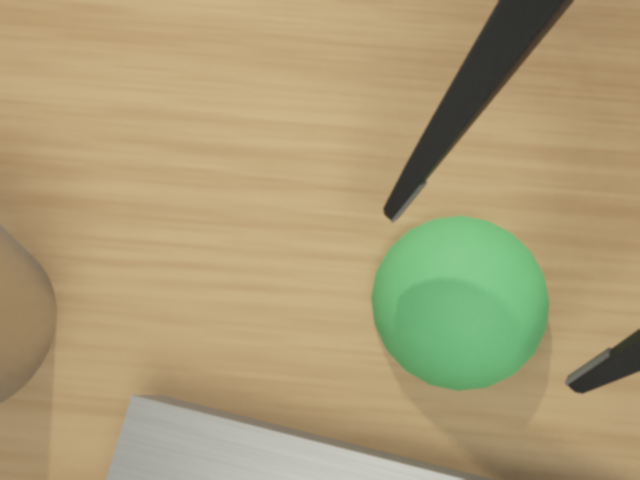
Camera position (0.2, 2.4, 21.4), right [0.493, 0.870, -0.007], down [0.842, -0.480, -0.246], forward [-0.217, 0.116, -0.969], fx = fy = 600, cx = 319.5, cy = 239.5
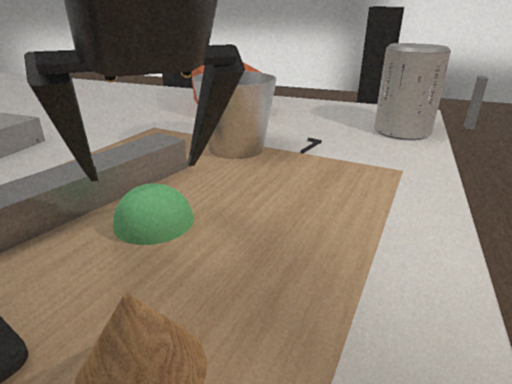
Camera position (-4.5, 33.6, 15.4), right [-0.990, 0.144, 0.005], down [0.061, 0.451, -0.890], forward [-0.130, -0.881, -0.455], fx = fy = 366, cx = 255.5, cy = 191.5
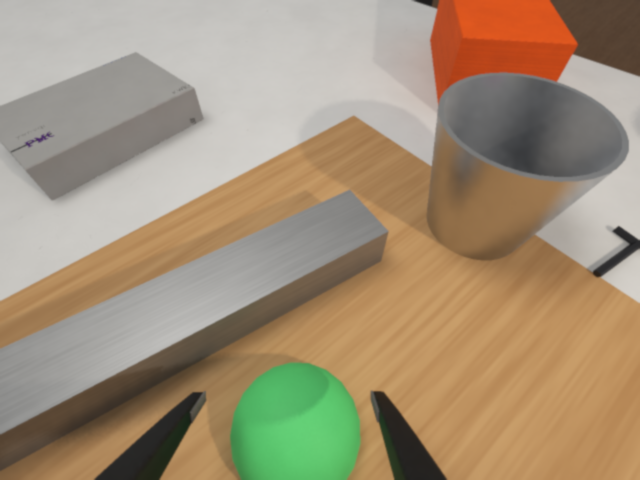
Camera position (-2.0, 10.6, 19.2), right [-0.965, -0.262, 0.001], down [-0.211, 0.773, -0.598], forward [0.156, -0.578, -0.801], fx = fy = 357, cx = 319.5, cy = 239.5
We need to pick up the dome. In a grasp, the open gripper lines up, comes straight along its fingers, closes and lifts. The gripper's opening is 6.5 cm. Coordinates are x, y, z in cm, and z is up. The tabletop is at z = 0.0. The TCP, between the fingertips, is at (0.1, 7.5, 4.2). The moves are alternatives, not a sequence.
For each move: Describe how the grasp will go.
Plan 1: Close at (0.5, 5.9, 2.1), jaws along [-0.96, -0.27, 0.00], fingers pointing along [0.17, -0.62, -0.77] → It slips out as the fingers close.
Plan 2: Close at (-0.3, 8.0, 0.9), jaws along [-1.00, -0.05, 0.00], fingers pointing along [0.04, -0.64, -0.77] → It's held firmly, and lifts cleanly.
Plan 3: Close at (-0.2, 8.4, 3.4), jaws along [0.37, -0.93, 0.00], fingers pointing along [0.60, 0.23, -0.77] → The fingers miss it, and close on air.
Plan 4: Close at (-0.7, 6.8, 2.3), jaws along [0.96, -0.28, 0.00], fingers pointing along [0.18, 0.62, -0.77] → It slips out of the fingers as they lift.
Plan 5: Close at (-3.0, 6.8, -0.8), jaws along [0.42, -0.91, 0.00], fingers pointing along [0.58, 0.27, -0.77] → A finger hits the table on the way in.
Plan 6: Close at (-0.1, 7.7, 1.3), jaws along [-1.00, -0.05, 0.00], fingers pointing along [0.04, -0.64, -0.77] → It's held firmly, and lifts cleanly.
